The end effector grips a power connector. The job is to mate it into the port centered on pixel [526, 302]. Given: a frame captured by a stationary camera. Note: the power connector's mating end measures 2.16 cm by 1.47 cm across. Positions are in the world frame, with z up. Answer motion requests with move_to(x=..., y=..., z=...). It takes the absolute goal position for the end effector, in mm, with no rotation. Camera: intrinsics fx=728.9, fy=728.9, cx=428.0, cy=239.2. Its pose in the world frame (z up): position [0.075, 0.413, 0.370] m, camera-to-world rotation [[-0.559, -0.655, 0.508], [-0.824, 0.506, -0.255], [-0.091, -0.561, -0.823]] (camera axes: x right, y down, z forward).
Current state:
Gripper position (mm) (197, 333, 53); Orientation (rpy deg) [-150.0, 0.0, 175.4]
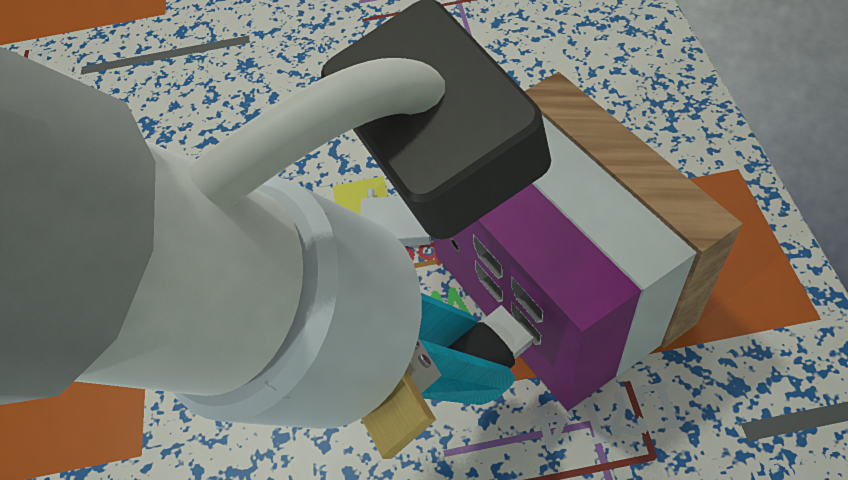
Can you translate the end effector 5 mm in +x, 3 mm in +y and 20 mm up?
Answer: move_to(x=202, y=336, z=73)
